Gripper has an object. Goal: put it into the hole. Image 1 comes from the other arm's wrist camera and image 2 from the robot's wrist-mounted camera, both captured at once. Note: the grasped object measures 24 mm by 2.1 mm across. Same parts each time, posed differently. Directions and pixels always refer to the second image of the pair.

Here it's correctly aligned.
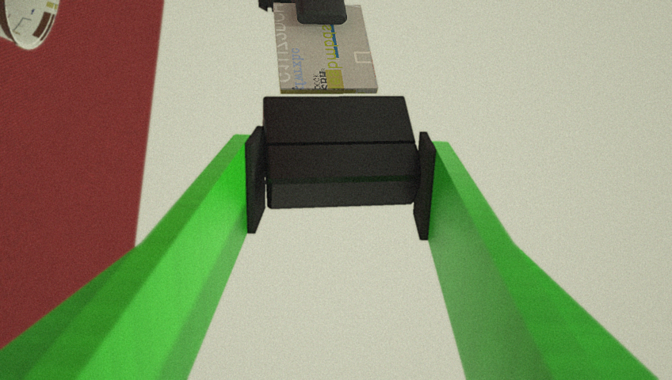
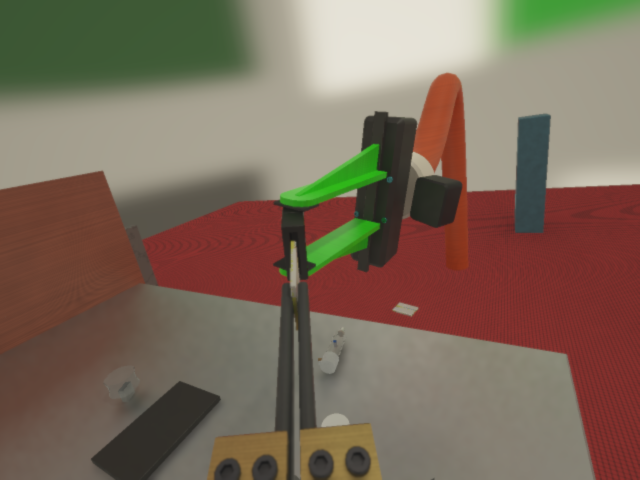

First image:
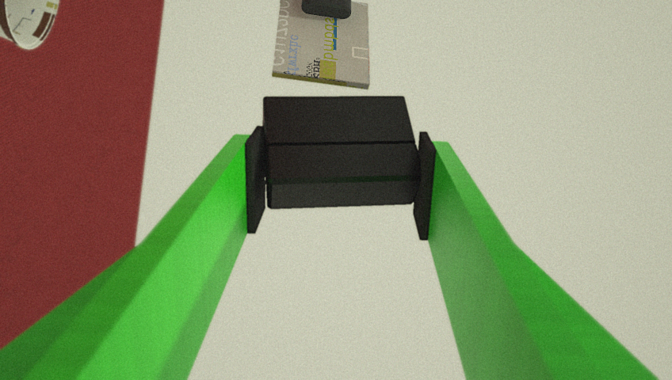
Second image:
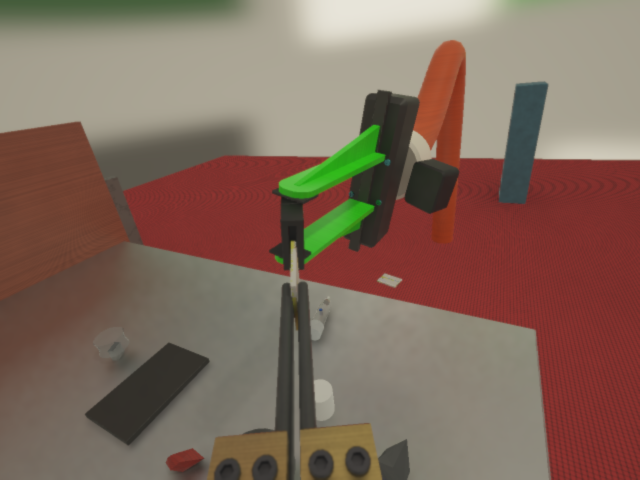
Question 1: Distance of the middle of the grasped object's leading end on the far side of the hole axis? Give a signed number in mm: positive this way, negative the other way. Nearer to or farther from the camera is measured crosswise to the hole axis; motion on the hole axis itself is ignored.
2.0

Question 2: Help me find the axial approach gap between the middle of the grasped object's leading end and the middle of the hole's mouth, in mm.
9.1 mm

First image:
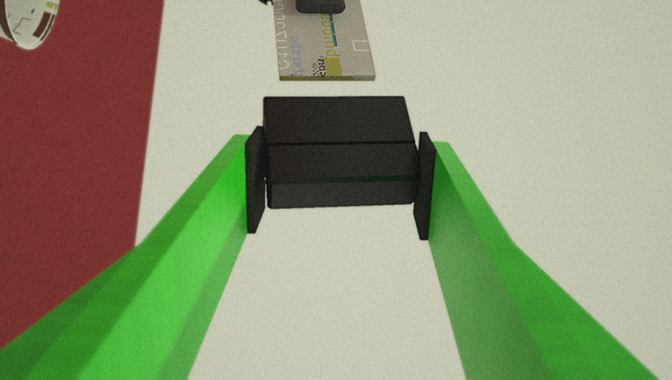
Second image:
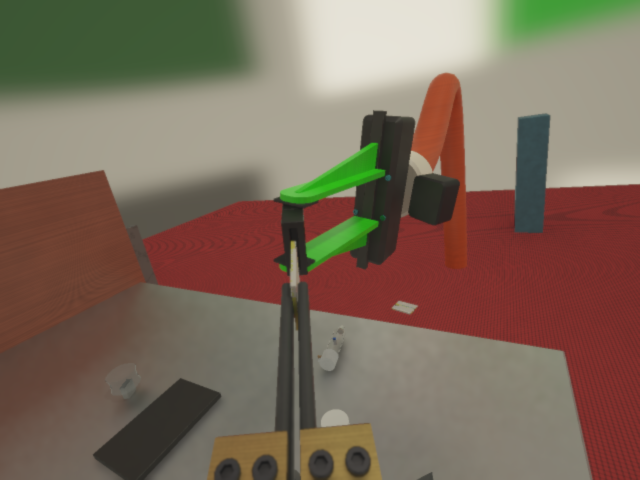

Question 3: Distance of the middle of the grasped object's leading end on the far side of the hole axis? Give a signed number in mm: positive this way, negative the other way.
0.0

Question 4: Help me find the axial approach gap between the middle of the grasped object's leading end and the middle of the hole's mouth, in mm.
10.6 mm

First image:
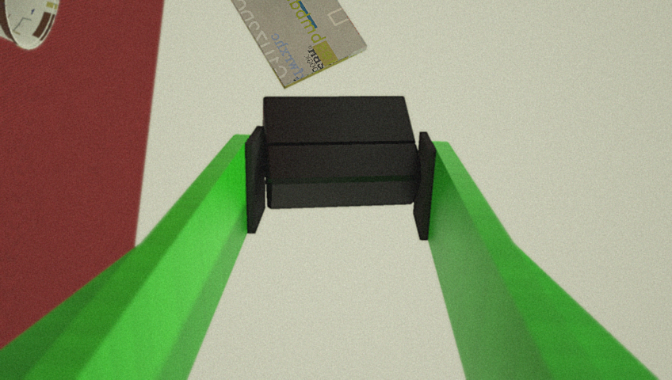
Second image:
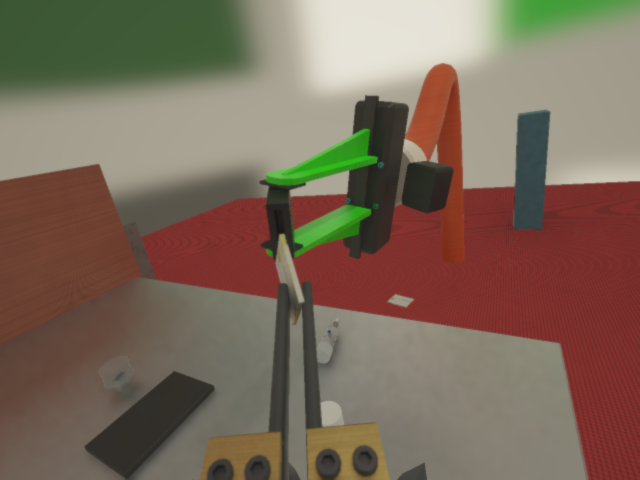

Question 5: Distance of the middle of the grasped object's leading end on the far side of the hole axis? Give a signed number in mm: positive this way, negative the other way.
-0.1

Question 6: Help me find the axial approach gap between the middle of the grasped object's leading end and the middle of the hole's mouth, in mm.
14.6 mm
